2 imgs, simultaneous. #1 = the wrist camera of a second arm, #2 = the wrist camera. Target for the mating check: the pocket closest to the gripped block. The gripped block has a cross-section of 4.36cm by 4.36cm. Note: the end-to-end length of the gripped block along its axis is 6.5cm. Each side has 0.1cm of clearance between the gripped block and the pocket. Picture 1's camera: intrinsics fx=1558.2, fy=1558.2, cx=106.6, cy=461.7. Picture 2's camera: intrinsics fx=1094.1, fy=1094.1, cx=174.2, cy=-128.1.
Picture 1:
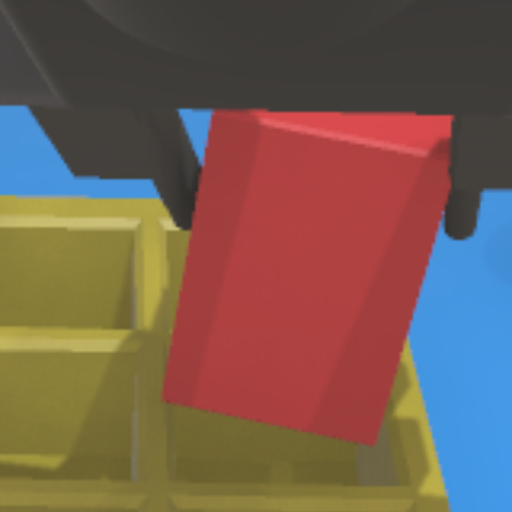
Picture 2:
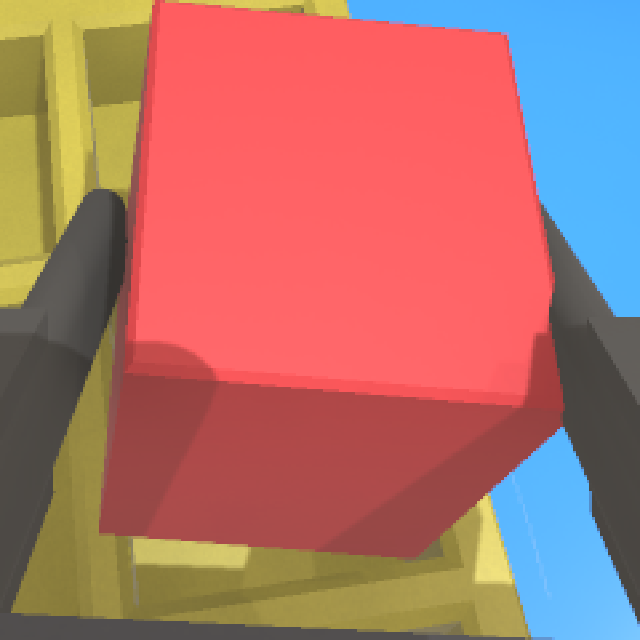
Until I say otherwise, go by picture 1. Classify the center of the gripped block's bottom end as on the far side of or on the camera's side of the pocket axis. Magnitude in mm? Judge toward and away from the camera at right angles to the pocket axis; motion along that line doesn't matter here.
Far side, 1 mm
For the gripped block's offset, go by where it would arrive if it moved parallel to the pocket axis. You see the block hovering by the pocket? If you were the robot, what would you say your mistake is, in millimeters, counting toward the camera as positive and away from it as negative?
-1 mm
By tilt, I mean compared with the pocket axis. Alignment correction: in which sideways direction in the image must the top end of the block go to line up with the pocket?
Left
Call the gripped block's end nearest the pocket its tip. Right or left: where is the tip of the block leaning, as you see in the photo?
left
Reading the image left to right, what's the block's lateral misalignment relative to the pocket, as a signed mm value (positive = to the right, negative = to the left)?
-2 mm
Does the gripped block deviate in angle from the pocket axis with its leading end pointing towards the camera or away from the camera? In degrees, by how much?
Towards, 1°
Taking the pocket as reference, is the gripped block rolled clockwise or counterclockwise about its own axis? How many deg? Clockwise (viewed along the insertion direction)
Clockwise, 11°
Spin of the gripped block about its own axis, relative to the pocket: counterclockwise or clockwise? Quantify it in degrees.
Clockwise, 11°
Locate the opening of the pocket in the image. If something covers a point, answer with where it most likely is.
(280, 409)
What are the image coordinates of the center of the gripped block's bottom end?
(277, 365)
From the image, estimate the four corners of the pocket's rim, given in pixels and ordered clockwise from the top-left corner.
(171, 346), (373, 350), (401, 480), (177, 475)
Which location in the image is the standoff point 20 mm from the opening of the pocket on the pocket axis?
(289, 333)
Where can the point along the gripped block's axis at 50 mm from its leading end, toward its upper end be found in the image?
(327, 154)
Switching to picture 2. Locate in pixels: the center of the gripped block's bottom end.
(256, 382)
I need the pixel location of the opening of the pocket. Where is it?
(263, 410)
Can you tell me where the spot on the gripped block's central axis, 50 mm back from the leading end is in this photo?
(316, 237)
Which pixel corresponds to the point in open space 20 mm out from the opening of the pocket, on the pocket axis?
(270, 368)
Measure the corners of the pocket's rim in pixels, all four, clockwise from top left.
(105, 286), (368, 251), (446, 553), (135, 603)
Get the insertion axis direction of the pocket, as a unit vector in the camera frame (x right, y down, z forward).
[0.01, 0.67, 0.74]
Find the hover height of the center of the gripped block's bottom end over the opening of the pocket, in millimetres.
11 mm
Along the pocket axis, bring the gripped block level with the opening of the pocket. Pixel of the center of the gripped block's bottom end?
(252, 403)
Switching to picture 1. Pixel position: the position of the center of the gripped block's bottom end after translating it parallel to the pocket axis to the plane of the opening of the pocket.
(273, 406)
